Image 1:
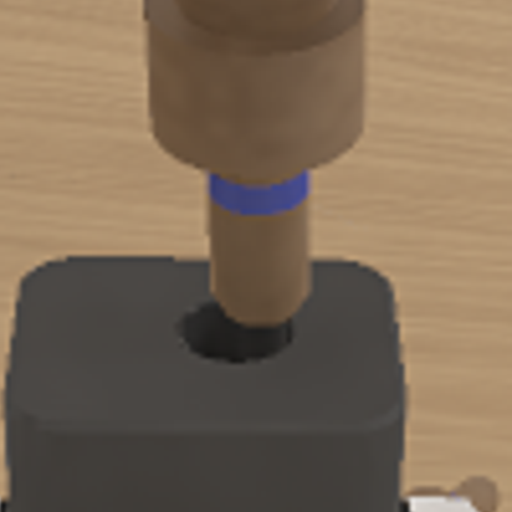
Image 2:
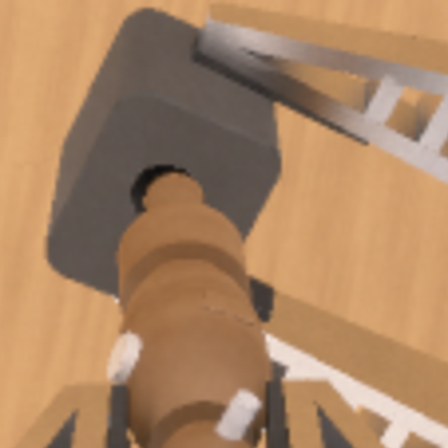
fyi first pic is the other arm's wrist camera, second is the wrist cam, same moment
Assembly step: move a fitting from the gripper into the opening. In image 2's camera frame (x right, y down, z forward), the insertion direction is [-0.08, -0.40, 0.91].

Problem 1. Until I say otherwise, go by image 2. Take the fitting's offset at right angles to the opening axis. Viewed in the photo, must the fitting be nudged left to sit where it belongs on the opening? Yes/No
Yes
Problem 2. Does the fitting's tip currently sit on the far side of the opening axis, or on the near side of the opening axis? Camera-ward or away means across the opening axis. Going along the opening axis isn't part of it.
near side
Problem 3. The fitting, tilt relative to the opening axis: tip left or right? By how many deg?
3 deg left
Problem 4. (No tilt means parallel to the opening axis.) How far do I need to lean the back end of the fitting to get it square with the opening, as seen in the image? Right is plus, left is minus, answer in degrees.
-3°
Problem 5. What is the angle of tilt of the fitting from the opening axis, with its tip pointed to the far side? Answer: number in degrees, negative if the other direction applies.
-4
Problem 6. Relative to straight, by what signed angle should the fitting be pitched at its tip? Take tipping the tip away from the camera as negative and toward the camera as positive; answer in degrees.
-4°
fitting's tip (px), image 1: (261, 303)
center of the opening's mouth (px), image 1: (235, 329)
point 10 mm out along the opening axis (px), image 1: (237, 219)
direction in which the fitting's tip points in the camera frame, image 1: [-0.01, 0.80, 0.60]
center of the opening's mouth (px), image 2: (164, 194)
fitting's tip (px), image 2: (174, 193)
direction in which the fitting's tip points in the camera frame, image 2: [-0.13, -0.46, 0.88]
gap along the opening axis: 2.8 mm
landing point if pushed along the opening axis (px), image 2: (174, 184)
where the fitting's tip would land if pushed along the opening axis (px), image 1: (260, 333)
